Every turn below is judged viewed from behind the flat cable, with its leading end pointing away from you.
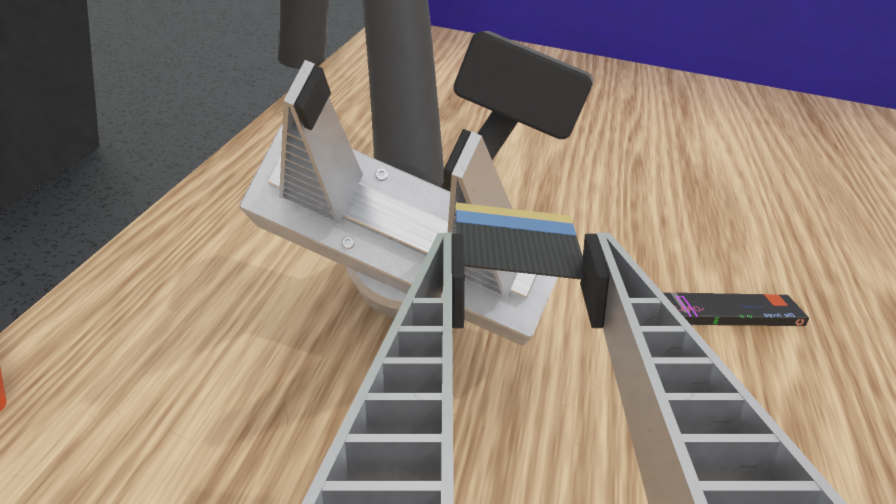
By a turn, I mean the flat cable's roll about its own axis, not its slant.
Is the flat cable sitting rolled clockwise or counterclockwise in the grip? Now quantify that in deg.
7 degrees clockwise
